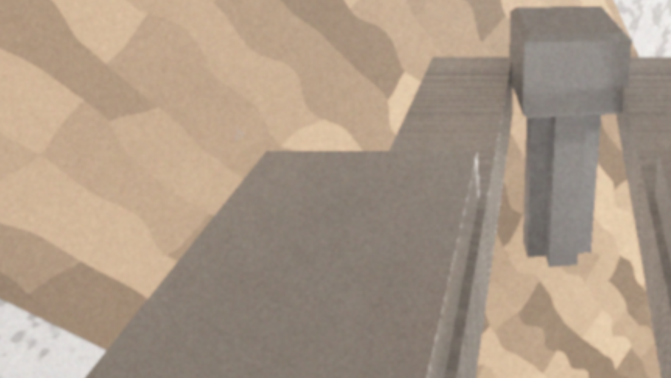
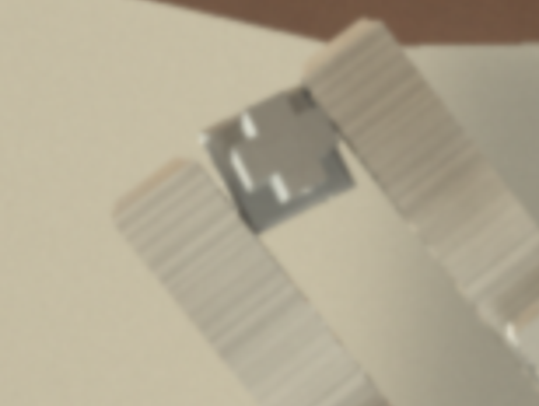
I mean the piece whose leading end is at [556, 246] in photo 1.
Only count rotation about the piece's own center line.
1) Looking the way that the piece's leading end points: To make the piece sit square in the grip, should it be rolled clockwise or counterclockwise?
Clockwise
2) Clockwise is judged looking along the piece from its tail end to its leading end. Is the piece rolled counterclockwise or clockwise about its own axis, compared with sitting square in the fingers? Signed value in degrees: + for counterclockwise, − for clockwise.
+11.1
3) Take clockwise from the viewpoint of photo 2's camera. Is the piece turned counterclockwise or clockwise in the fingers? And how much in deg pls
Clockwise, 11.1°
